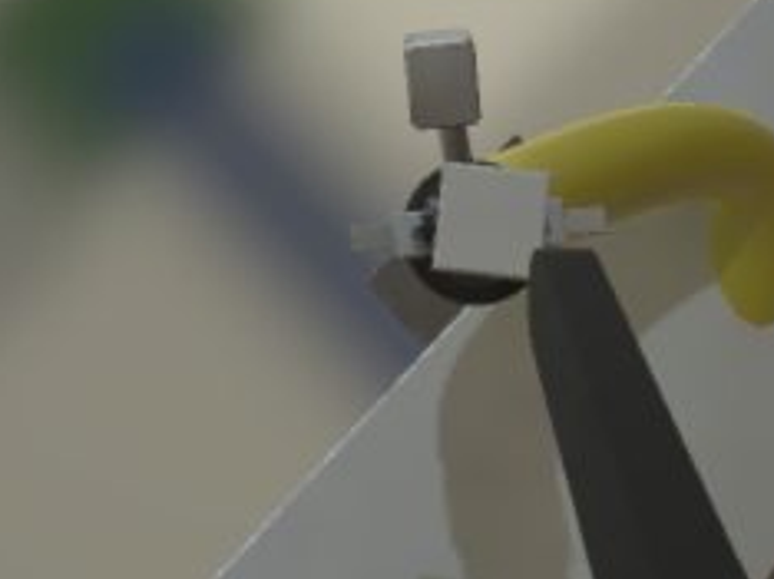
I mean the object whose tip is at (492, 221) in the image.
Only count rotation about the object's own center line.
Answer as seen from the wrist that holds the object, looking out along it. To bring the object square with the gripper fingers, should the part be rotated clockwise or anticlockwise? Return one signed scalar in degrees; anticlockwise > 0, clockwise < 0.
-11.2
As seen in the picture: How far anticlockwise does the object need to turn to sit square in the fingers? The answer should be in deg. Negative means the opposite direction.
+11.2
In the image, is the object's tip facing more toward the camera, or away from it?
Toward
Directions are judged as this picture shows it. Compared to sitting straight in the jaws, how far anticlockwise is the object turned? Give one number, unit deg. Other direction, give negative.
-11.2
